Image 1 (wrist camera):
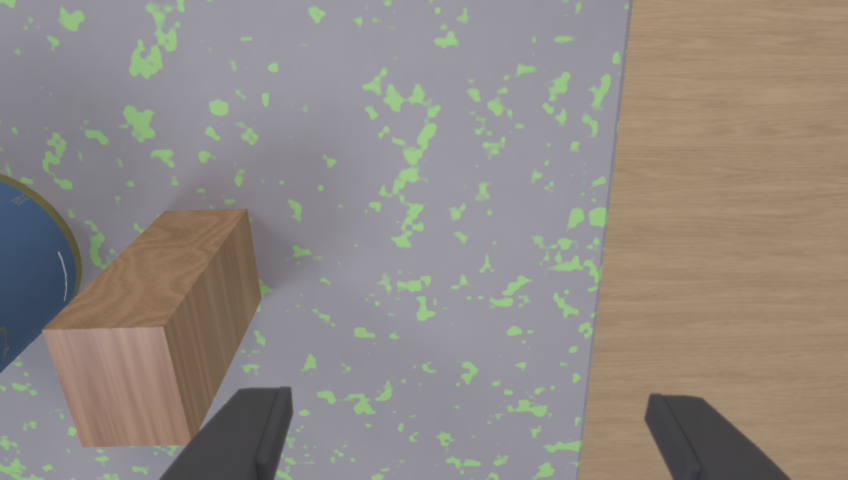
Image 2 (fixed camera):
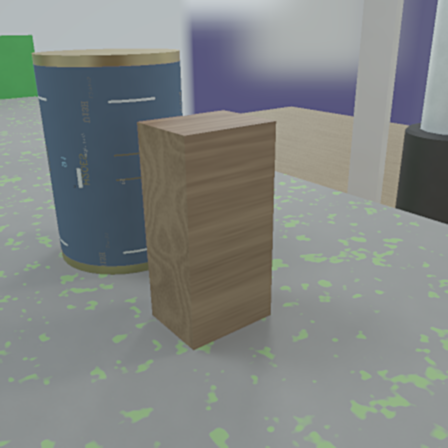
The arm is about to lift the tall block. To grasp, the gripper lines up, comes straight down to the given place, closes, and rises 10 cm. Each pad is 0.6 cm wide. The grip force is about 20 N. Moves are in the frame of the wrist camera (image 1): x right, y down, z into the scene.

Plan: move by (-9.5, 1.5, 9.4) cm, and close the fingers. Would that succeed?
Yes.
